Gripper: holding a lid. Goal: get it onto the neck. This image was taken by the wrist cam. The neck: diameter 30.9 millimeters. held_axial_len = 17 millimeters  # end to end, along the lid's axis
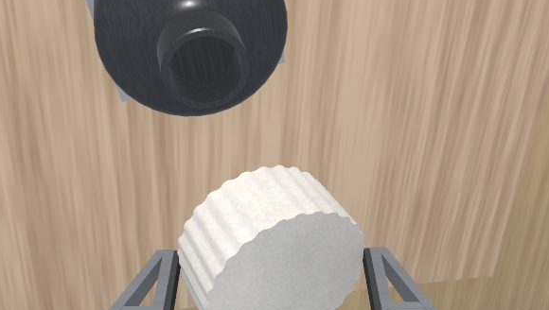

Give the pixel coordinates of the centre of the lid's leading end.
(255,235)
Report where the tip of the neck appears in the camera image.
(206,70)
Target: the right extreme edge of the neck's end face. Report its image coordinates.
(247,58)
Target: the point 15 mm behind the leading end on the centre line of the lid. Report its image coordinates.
(285,277)
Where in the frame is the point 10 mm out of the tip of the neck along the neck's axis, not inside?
(210,84)
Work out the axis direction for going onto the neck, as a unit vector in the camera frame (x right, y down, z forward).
[-0.25, -0.58, 0.78]
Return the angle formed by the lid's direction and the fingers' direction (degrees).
26.0°
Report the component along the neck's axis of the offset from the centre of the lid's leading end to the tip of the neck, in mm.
88.1 mm
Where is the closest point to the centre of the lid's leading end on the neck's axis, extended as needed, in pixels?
(259,240)
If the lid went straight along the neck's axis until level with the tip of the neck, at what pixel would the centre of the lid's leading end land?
(203,65)
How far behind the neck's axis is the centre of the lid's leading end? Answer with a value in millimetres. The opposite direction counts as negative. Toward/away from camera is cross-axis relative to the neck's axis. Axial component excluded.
-2.0
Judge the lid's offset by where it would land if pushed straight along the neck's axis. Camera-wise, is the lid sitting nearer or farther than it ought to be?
nearer
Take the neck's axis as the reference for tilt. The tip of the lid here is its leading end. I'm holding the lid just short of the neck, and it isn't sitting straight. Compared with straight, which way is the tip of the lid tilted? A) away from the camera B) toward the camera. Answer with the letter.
B
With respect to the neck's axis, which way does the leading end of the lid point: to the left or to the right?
left
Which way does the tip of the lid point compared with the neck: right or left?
Left
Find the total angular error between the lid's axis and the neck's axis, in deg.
13.3°
